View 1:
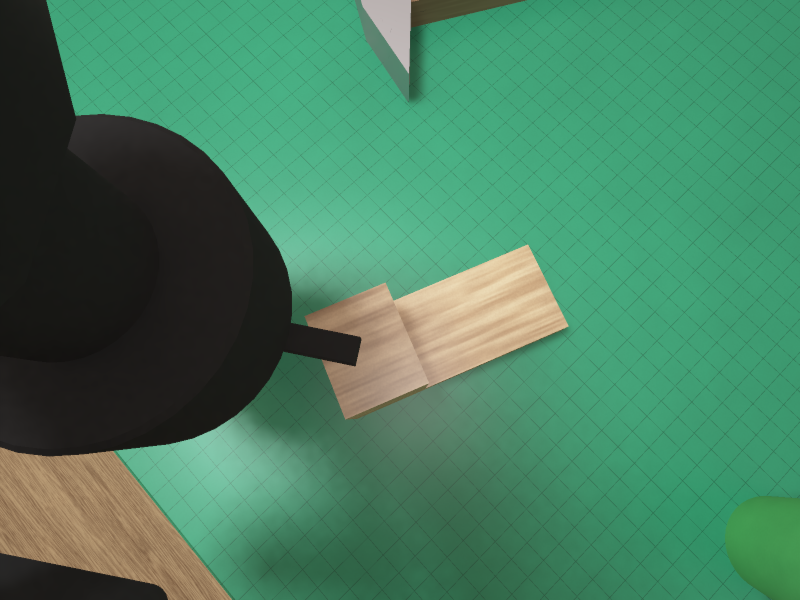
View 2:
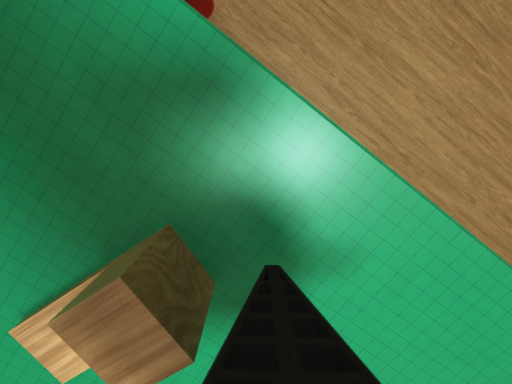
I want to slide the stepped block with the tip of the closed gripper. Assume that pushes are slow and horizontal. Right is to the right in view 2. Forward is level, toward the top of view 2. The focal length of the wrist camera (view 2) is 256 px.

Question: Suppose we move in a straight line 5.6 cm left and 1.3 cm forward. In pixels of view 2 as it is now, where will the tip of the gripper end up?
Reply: (162, 253)

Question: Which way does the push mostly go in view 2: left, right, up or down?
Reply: left

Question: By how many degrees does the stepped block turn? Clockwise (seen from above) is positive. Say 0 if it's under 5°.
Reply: -15
